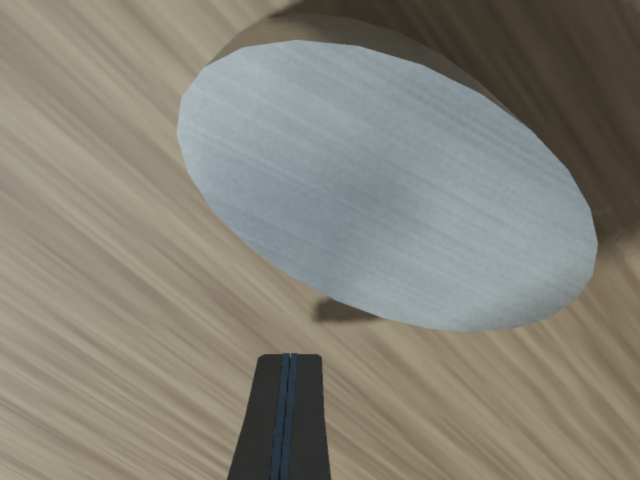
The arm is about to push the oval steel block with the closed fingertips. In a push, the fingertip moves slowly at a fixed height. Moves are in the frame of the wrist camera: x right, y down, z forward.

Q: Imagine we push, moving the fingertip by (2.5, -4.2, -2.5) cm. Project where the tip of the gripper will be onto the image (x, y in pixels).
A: (409, 180)

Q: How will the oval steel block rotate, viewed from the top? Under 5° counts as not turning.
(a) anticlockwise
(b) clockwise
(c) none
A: a
